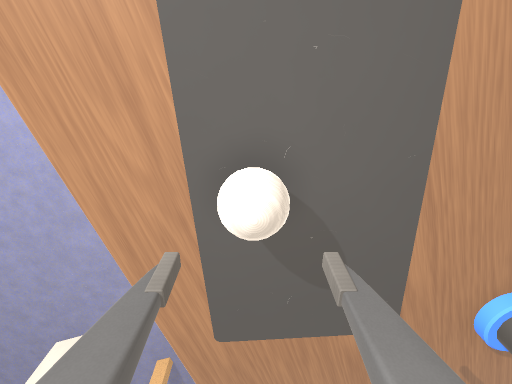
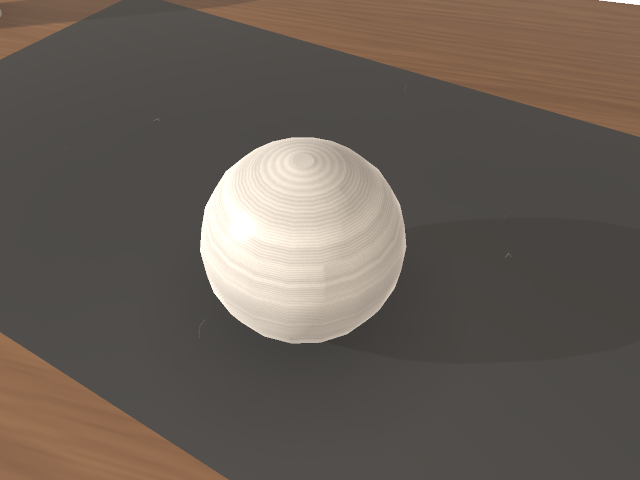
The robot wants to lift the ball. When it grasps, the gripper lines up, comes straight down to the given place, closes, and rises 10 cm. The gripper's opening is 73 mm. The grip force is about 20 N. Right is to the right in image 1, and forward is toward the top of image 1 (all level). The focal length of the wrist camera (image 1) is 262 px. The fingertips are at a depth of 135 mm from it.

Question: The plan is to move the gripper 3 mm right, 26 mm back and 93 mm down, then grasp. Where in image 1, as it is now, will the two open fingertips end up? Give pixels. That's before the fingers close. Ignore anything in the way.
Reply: (214, 218) and (297, 218)

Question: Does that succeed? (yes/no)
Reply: no

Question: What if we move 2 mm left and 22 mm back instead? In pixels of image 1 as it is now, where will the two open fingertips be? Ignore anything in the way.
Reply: (181, 293) and (315, 292)

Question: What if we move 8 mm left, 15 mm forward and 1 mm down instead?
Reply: (161, 232) and (309, 232)

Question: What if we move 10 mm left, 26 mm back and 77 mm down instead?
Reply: (195, 227) and (284, 227)

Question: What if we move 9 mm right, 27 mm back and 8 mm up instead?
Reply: (200, 311) and (339, 310)

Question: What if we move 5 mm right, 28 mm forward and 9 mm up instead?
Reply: (179, 218) and (344, 218)

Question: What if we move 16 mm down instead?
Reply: (187, 242) and (315, 242)

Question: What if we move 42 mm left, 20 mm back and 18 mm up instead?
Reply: (87, 318) and (241, 317)

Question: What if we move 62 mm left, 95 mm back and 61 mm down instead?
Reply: (138, 307) and (223, 306)
